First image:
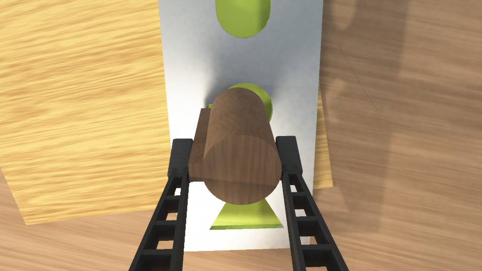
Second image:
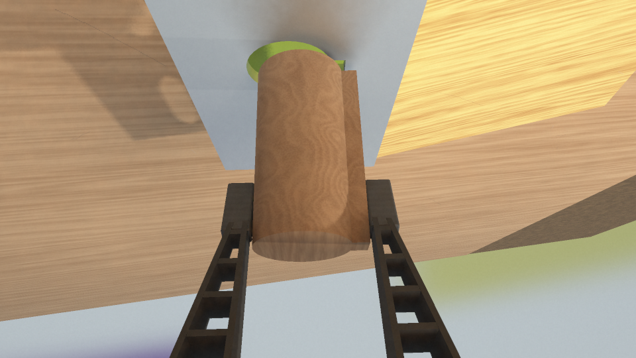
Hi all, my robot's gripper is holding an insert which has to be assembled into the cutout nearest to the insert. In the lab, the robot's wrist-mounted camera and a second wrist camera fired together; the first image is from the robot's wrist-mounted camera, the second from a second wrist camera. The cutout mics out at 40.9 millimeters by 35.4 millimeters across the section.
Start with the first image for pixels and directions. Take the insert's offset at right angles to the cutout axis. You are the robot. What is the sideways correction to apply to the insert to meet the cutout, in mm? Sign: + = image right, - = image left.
+5 mm
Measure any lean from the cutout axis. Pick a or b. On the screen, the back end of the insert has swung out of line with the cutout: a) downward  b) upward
a
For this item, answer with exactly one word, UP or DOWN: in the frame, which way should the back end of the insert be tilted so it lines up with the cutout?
UP
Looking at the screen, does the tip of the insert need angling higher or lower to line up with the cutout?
Lower
